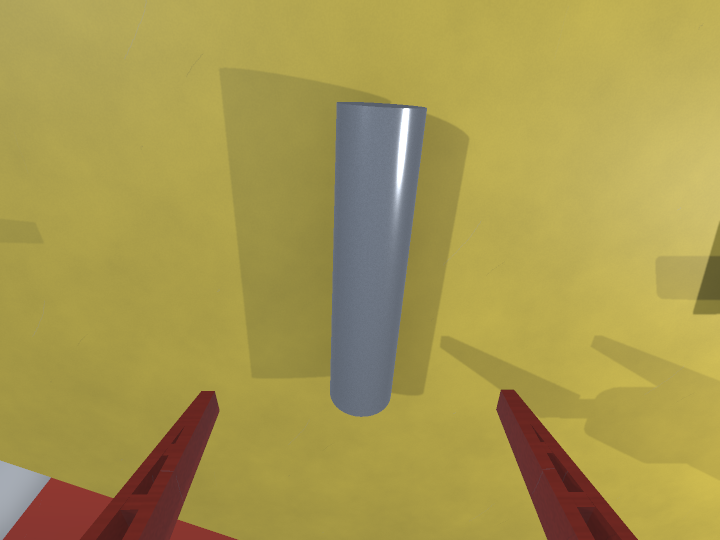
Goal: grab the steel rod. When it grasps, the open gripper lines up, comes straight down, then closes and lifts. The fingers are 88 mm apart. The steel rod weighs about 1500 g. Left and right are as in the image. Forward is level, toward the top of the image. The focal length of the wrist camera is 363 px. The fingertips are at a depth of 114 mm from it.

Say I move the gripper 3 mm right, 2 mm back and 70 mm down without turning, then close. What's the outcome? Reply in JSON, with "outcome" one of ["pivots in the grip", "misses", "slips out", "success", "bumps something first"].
{"outcome": "slips out"}

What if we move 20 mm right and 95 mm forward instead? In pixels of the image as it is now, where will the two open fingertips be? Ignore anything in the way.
(233, 45) and (682, 46)

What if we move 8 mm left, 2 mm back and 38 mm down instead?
(230, 332) and (445, 331)

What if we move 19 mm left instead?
(155, 401) and (436, 400)

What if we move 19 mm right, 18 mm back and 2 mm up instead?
(283, 443) and (548, 442)

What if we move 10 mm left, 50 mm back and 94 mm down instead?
(268, 341) and (413, 340)

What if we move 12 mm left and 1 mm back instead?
(180, 404) and (460, 403)

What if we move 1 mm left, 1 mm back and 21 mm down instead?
(235, 358) and (475, 357)

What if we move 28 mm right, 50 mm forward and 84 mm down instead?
(322, 178) and (514, 178)
